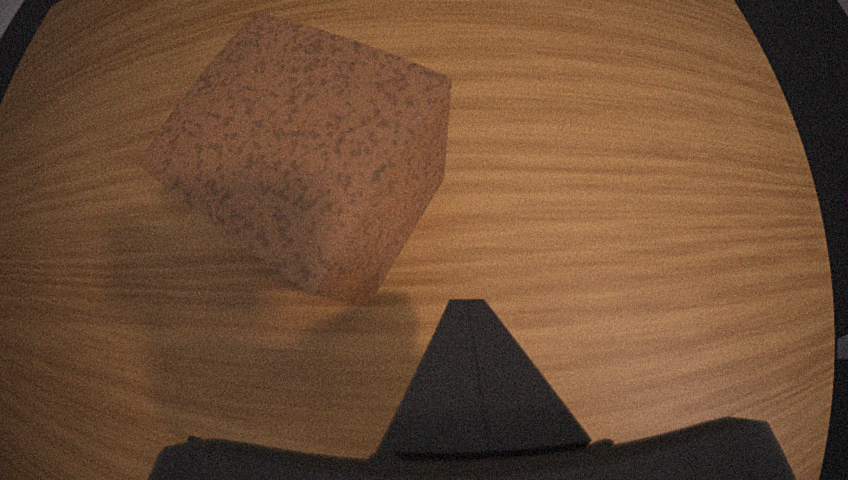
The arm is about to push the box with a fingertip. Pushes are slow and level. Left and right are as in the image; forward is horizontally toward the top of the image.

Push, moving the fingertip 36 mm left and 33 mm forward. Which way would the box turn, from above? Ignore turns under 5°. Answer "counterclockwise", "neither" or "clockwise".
neither
